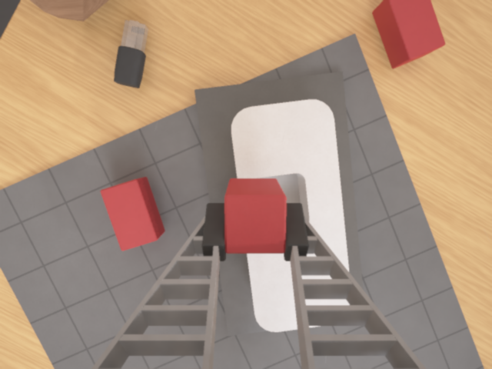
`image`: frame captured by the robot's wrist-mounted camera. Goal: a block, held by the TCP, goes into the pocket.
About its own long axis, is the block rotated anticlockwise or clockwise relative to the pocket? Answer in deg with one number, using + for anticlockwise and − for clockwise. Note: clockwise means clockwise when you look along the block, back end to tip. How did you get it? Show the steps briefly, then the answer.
Across its tip, its midline runs from (231, 201) to (275, 201)
Matched to the pocket, that would run from (231, 203) to (275, 198)
So it's rolled about 7° clockwise
So: -7
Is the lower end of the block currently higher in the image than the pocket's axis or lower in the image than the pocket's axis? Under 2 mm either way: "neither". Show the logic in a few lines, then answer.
Tip at (253, 201), pocket at (279, 203)
Gap along the axis ≈ 15.3 mm
Pushed straight in, it lands at (251, 196)
Its miss has a component of 6.7 px toward the top of the picture
Scale that way ≈ 1.93 px/mm
Offset = 6.7 / 1.93 = 3.5 mm
So: higher
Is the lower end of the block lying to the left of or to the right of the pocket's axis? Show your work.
Tip at (253, 201), pocket at (279, 203)
Gap along the axis ≈ 15.3 mm
Pushed straight in, it lands at (251, 196)
Its miss has a component of 28.2 px to the left
Scale that way ≈ 1.94 px/mm
Offset = 28.2 / 1.94 = 14.5 mm
So: left
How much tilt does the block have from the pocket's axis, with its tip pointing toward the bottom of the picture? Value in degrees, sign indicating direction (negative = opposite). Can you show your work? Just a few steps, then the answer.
Tip at (253, 201)
30 mm back along its center line: (254, 220)
If it were straight, that would be at (257, 212)
The difference has a component of 7.5 px toward the bottom of the picture
At about 2.63 px/mm, that's 7.5 / 2.63 = 2.9 mm
Its back end leans asin(2.9 / 30) = 6° that way, so its tip points toward the top of the picture
So: -6
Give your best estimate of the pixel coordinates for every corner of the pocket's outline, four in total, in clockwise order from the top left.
(248, 179), (304, 172), (310, 227), (255, 234)
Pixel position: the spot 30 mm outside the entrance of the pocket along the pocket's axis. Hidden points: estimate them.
(289, 214)
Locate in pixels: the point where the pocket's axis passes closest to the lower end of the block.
(284, 208)
